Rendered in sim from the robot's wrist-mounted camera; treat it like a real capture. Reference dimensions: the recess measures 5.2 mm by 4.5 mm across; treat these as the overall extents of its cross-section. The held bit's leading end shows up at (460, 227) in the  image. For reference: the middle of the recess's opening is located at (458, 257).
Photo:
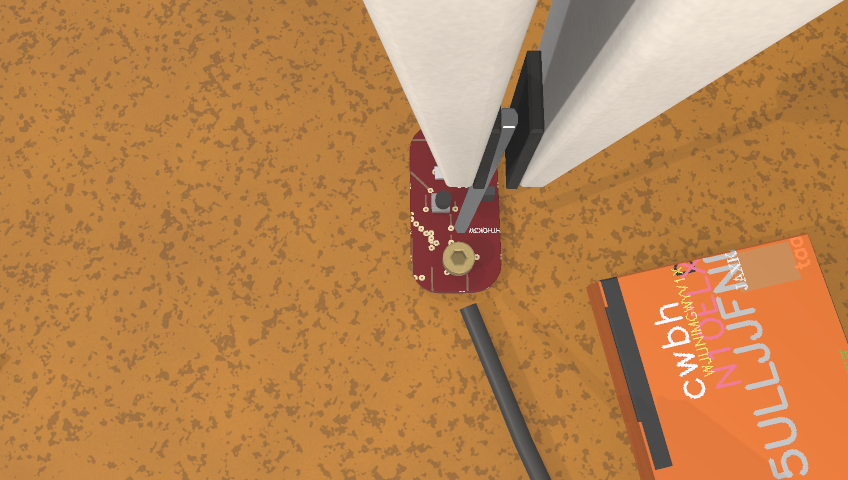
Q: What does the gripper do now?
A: Swing the held bit's upper end 3° left, pivoting on its tip. Move the held bit 6.6 mm down in the image. Then push it straight in.
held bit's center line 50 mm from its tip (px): (482, 177)
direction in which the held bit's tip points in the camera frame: [-0.05, 0.21, 0.98]
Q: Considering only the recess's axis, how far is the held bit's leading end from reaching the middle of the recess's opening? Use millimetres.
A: Hard to tell when looking along the axis: roughly 0 to 18 mm. A look from the side would help.
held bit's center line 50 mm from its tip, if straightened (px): (472, 177)
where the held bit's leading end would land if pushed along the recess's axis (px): (458, 237)
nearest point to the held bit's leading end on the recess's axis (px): (461, 248)
